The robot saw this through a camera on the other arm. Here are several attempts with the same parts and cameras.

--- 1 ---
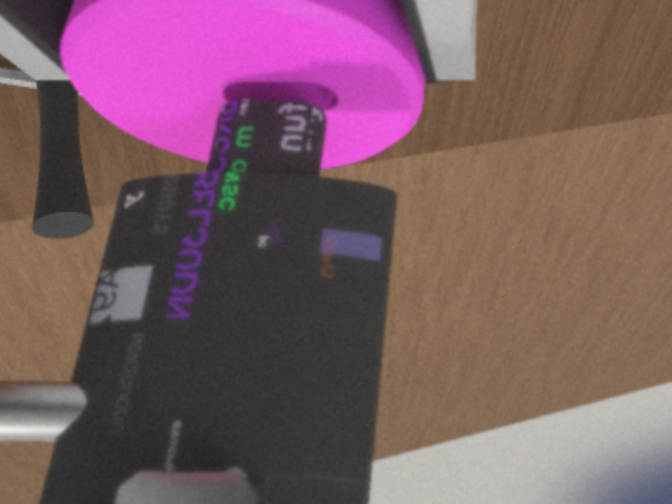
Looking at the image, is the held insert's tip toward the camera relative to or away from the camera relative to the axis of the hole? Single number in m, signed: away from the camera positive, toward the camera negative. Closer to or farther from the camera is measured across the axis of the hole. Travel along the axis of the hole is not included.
0.0002
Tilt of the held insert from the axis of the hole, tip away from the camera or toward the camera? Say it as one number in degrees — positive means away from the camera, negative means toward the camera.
0.0
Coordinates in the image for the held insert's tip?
(274, 112)
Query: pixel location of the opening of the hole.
(280, 97)

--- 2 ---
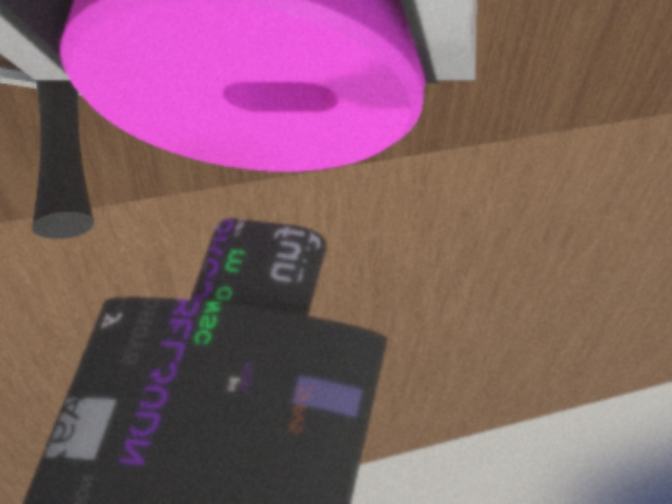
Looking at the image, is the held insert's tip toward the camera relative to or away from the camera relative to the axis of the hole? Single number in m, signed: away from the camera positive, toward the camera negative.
0.0013
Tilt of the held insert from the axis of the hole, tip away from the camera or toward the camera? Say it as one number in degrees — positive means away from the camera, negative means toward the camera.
0.4
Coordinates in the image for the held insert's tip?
(272, 233)
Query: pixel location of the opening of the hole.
(280, 97)

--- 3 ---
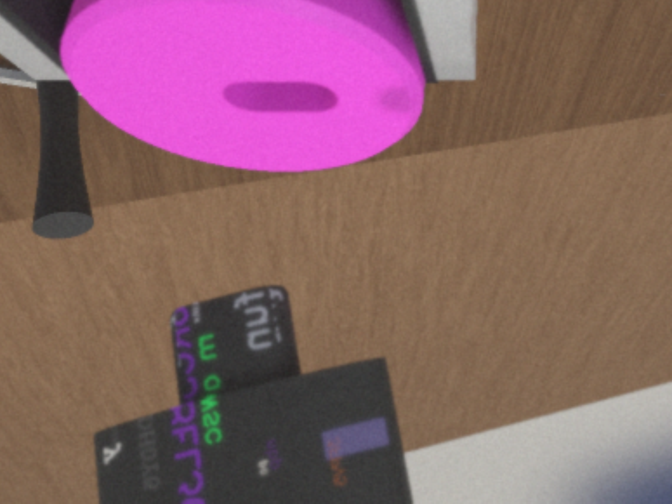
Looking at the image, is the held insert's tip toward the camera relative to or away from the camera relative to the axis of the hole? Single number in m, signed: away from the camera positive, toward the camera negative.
0.0045
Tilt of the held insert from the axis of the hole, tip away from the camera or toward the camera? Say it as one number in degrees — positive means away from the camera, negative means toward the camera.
-5.1
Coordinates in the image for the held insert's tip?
(229, 300)
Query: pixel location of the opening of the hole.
(280, 97)

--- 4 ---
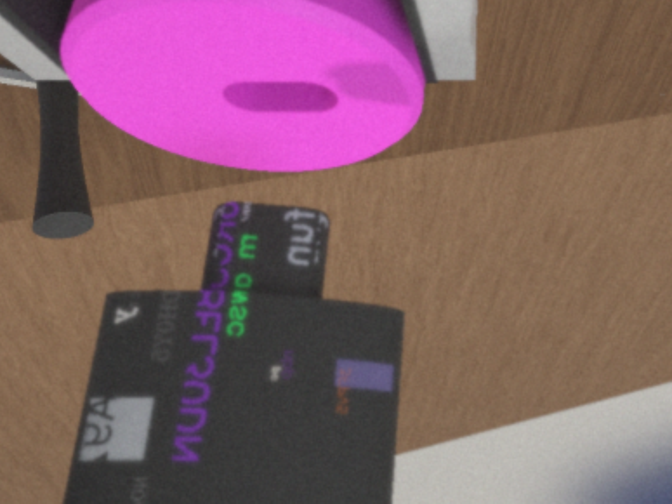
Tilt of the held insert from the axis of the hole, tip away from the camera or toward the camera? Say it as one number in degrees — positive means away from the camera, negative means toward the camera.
-4.8
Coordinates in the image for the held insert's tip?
(273, 212)
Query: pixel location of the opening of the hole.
(280, 97)

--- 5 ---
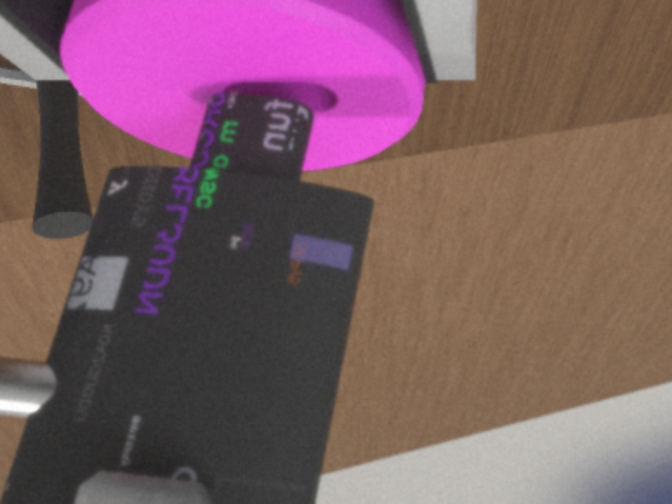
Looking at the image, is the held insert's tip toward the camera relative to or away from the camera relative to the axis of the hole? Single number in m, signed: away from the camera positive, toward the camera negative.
0.0010
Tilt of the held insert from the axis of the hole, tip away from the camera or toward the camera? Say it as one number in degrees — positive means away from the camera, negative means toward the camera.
-7.0
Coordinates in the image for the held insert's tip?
(262, 105)
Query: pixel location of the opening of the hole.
(280, 97)

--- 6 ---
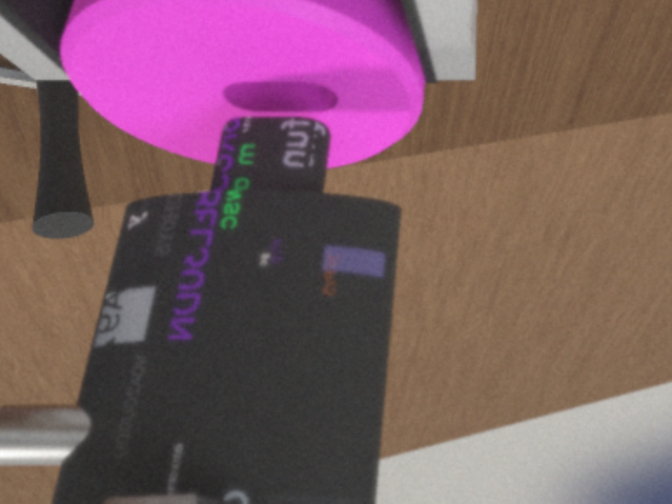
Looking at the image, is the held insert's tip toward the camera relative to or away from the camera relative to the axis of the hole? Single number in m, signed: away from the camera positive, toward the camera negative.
0.0002
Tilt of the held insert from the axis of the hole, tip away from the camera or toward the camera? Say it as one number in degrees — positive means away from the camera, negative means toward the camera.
0.0
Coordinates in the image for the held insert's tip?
(277, 128)
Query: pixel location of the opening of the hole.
(280, 97)

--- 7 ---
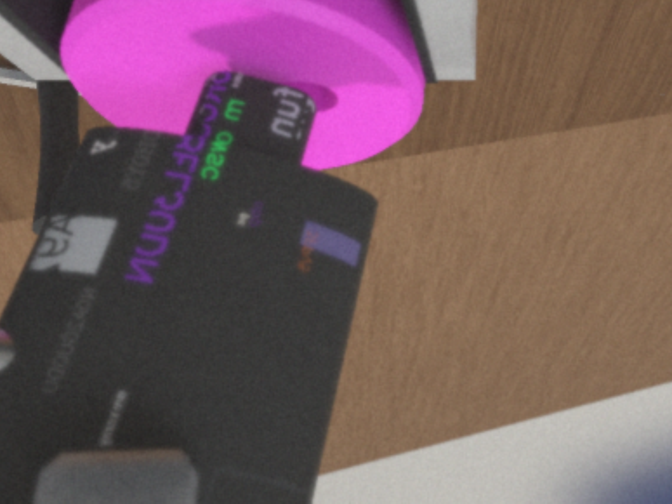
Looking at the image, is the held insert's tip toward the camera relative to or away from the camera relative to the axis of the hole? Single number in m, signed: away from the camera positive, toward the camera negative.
-0.0064
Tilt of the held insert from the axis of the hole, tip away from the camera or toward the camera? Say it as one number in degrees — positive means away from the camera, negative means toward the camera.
4.8
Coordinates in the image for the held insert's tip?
(262, 94)
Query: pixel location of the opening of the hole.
(280, 97)
